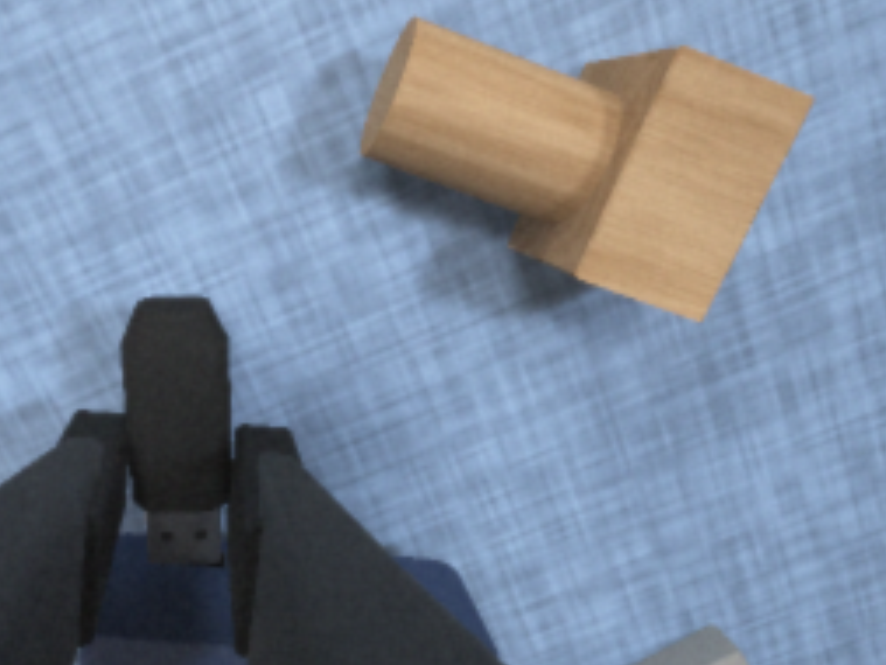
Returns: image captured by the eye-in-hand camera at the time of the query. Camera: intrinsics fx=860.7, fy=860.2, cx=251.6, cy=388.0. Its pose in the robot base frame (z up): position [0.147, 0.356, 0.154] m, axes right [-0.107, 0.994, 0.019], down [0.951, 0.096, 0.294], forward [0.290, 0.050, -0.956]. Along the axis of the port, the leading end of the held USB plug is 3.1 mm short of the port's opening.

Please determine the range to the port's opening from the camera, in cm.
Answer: 15.3 cm
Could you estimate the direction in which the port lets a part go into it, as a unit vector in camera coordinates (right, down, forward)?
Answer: [-0.11, 0.95, 0.29]
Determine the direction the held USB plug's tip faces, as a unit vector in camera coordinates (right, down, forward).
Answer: [0.01, 0.89, 0.45]
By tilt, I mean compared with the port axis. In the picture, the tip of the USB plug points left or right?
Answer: right
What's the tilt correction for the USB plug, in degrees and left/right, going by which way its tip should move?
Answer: 7° left
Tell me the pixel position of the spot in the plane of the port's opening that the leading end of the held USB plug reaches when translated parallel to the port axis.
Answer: [184, 571]
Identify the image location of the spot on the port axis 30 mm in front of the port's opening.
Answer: [204, 394]
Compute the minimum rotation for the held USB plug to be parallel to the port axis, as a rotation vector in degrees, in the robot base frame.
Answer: [0, -10, -7]
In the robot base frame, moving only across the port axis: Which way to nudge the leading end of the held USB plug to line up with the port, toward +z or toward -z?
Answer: -z
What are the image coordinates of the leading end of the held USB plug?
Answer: [185, 555]
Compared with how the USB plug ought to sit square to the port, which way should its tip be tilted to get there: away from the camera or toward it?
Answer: Toward it
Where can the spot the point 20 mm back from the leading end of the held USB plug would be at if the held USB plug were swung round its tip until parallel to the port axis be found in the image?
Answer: [196, 444]
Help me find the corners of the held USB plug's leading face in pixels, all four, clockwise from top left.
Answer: [150, 548], [221, 546], [221, 562], [148, 564]
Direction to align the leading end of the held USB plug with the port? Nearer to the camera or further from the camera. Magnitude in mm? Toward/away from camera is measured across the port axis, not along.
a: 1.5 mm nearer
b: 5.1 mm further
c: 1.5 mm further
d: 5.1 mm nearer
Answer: b
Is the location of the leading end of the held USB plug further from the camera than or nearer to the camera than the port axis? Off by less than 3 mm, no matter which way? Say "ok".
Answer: Nearer
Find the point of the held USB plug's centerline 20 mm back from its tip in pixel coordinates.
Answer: [180, 452]
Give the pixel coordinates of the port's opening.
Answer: [188, 557]
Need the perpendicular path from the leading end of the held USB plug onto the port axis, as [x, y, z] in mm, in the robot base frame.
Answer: [0.0, 0.6, -5.1]
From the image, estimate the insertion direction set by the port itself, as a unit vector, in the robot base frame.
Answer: [1.00, 0.00, 0.00]
